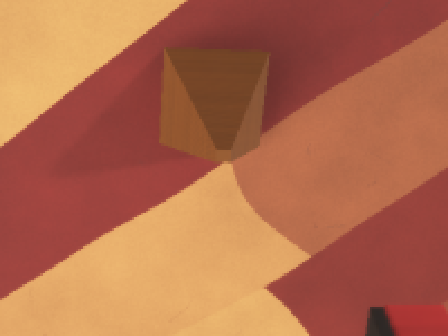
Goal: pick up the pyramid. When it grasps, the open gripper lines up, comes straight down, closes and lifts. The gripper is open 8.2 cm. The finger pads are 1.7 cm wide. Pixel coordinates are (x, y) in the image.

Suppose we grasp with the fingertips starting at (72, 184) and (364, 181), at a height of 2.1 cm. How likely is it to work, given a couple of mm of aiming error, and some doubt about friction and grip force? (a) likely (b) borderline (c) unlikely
b
